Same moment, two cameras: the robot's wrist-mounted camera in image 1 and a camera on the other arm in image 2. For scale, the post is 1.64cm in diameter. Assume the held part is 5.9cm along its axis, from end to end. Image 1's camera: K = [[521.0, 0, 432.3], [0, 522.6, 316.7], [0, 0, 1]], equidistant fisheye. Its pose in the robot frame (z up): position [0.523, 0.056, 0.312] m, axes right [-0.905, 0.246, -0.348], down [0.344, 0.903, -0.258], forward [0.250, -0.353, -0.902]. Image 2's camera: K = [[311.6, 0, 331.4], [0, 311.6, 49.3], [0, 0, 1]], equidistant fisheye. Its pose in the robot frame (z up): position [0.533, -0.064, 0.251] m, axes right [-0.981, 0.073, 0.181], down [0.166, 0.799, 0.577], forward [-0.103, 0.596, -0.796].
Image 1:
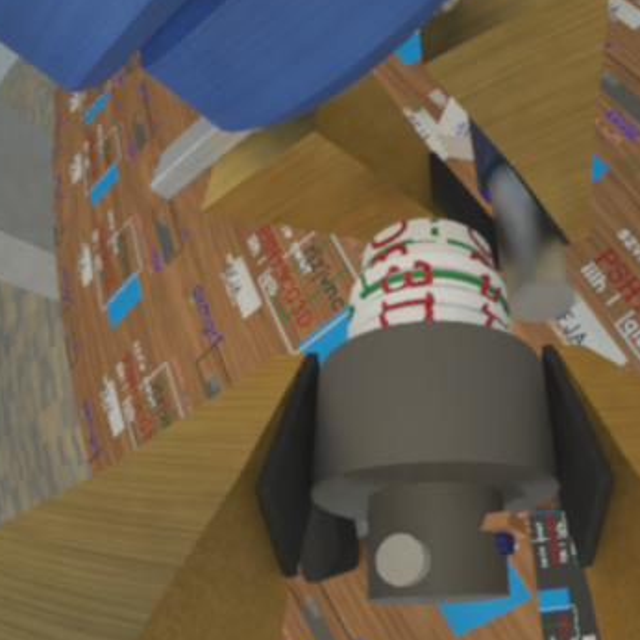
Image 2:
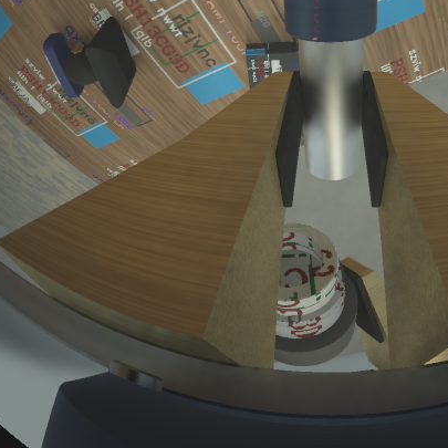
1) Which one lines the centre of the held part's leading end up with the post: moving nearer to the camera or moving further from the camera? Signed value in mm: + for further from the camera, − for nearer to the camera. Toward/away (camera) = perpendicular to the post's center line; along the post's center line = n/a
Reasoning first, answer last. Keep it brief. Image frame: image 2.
Image 2: leading end at (287, 258), post at (332, 162)
Image 1: leading end at (427, 263), post at (541, 302)
Let g be the gap along the axis, d the offset away from image 2's camera, and s the offset to the right in image 2
s ≈ -13.9 mm
In image 2 it looks 24.4 mm out along the axis: 0.77 g - 0.64 d - 0.06 s = 24.4
In image 1 it looks -11.0 mm out along the axis: 0.82 g + 0.56 d - 0.11 s = -11.0
Solving: g = 5.4 mm, d = -30.3 mm
Answer: 30.3
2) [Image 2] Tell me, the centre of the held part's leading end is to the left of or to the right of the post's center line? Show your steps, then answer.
Leading end at (287, 258), post at (332, 162)
Gap along the axis ≈ 5.5 mm
Pushed straight on, it lands at (285, 246)
Its miss has a component of 52.6 px to the left
Scale that way ≈ 3.79 px/mm
Offset = 52.6 / 3.79 = 13.9 mm
Answer: Left
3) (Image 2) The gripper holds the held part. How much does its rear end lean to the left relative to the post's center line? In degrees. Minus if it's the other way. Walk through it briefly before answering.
Leading end at (287, 258)
50 mm back along its center line: (303, 326)
If it were straight, that would be at (303, 326)
The difference has a component of 0.0 px to the left
At about 2.83 px/mm, that's 0.0 / 2.83 = 0.0 mm
Its rear end leans asin(0.0 / 50) = 0° that way
Answer: 0
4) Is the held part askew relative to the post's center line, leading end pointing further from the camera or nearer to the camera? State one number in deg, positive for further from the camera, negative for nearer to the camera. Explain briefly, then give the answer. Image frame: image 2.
Leading end at (287, 258)
50 mm back along its center line: (303, 326)
If it were straight, that would be at (303, 326)
The difference has a component of 0.0 px further from the camera
At about 2.34 px/mm, that's 0.0 / 2.34 = 0.0 mm
Its rear end leans asin(0.0 / 50) = 0° that way
Answer: 0
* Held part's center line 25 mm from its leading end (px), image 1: (431, 383)
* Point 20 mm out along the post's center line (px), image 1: (555, 379)
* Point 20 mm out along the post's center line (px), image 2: (333, 205)
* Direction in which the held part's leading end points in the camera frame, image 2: [-0.01, -0.95, -0.33]
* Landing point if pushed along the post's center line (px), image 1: (426, 241)
